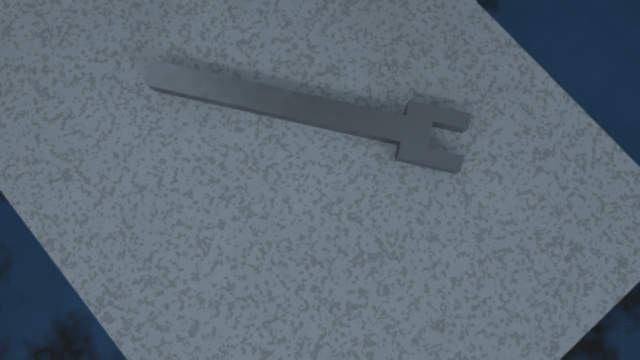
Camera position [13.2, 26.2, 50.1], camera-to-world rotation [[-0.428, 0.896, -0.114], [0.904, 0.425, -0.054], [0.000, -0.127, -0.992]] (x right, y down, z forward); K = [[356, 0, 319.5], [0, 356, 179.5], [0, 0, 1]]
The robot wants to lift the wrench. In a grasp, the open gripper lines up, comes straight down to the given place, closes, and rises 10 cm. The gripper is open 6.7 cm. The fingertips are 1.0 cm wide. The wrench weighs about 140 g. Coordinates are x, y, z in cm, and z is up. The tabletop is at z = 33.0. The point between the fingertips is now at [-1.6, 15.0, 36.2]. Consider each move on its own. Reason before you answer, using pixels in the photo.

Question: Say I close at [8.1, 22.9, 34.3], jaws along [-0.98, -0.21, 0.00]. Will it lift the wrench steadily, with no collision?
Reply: Open fingertips: [285, 163] and [319, 27]
Their height above the table: 1.3 cm
Way in: clear.
Between the pads: nothing. They close 0.5 cm short of it.
Answer: No.

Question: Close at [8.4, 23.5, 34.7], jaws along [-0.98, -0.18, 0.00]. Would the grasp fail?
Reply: Open fingertips: [290, 174] and [328, 34]
Their height above the table: 1.7 cm
Way in: clear.
Between the pads: nothing. They close 0.9 cm short of it.
Answer: Yes.

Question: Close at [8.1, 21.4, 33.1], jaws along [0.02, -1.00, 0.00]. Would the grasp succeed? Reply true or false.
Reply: Open fingertips: [216, 63] and [338, 116]
Their height above the table: 0.1 cm
Way in: a finger hits the wrench at [335, 123].
Answer: false
